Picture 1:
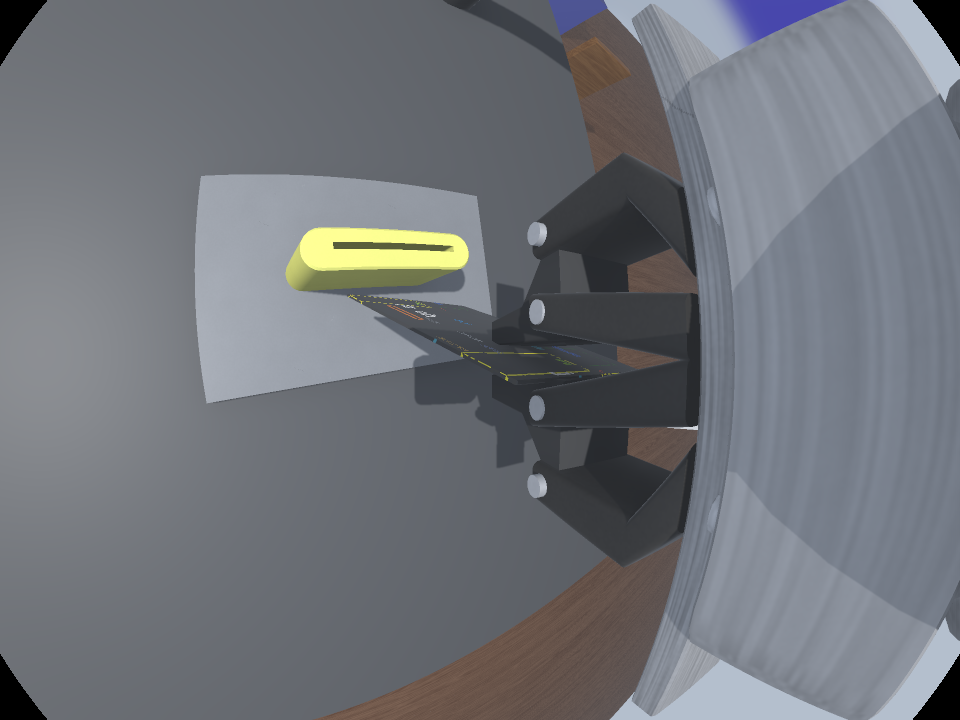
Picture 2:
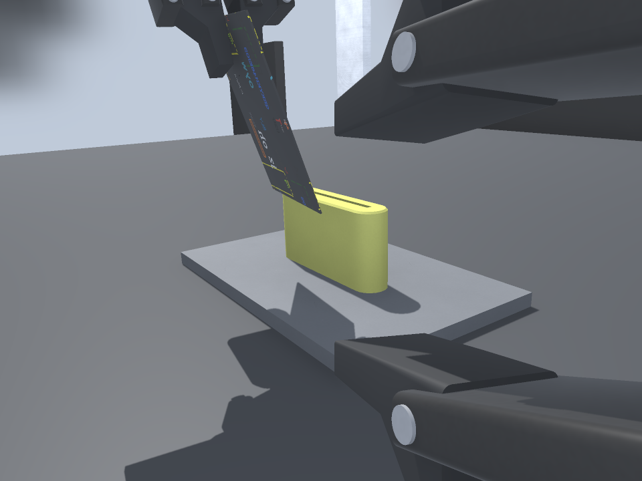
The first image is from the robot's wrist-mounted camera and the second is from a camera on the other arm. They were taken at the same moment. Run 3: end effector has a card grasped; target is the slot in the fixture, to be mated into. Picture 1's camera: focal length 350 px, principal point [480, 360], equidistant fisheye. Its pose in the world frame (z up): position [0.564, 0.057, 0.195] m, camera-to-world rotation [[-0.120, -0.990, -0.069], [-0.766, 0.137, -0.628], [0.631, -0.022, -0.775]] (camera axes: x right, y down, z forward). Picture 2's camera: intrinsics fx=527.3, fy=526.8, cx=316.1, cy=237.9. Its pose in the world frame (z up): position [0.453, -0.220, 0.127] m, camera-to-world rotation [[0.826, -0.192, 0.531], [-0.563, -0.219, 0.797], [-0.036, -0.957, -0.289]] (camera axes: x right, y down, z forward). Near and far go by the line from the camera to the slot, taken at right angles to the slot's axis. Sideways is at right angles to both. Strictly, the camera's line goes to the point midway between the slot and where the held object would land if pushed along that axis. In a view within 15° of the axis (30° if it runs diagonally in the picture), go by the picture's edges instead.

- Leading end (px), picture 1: [410, 301]
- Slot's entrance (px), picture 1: [398, 246]
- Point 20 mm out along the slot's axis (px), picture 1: [422, 230]
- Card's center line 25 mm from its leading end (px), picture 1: [444, 314]
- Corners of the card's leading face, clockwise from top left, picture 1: [350, 294], [460, 305], [460, 307], [350, 296]
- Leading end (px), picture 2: [295, 200]
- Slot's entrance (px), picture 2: [333, 197]
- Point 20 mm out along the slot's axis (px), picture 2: [332, 157]
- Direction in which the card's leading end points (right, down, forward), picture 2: [0.32, 0.84, 0.45]
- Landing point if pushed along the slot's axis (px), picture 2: [295, 205]
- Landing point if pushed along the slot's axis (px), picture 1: [407, 302]

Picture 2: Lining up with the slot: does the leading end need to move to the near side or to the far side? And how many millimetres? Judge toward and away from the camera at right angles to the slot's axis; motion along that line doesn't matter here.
Far side, 14 mm

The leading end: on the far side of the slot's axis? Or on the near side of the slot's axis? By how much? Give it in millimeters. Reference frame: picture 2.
Near side, 14 mm

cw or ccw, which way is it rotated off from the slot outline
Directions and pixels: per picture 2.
cw

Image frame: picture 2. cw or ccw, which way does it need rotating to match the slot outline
ccw

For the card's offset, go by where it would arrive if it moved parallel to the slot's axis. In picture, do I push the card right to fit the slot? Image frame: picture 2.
Yes

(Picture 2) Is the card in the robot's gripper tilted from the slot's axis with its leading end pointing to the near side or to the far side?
Far side

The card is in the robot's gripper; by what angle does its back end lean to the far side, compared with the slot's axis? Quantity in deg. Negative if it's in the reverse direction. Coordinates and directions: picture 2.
-11
